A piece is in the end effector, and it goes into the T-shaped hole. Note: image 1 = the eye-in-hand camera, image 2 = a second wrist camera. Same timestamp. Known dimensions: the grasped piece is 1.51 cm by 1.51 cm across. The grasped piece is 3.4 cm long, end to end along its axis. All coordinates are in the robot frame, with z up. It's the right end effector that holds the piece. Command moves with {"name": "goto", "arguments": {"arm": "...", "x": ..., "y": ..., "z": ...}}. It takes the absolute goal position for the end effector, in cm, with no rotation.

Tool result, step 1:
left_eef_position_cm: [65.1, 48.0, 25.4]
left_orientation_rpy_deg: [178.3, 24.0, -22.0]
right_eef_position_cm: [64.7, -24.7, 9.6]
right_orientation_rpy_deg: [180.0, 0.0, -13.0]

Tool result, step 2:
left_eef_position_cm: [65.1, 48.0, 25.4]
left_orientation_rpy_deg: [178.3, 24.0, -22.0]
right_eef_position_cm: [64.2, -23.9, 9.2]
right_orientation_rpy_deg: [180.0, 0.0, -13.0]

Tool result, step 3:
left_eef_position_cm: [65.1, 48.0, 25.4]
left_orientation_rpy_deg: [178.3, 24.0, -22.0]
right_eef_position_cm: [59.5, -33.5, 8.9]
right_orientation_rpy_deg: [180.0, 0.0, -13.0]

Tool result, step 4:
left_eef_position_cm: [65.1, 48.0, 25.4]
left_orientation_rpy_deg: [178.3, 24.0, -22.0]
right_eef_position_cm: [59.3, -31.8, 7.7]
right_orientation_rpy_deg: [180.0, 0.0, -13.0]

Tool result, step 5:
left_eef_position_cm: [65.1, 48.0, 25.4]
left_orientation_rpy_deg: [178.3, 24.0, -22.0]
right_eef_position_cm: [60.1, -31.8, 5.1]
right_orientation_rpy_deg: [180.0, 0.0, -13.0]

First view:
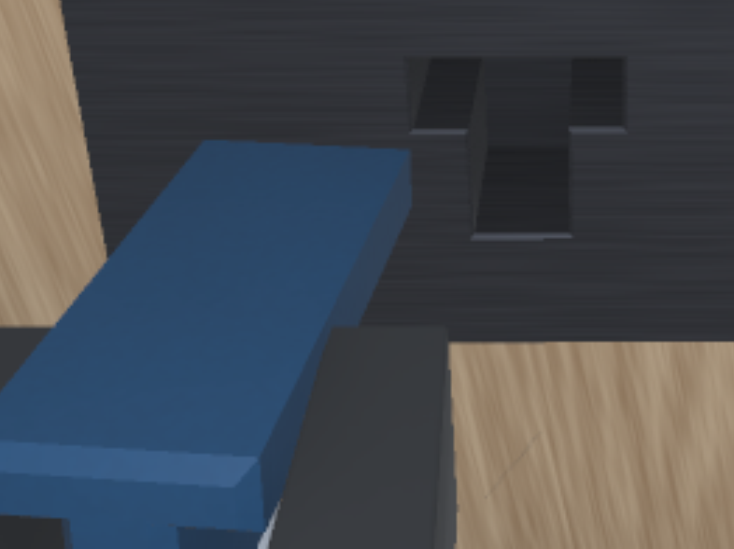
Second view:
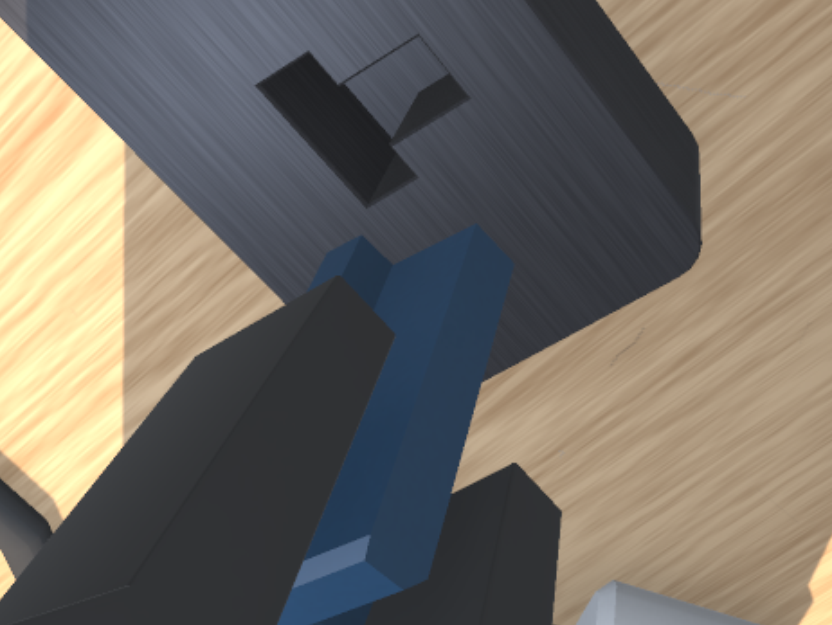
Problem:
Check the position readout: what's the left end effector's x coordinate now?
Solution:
65.1
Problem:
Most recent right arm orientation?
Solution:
[180.0, 0.0, -13.0]
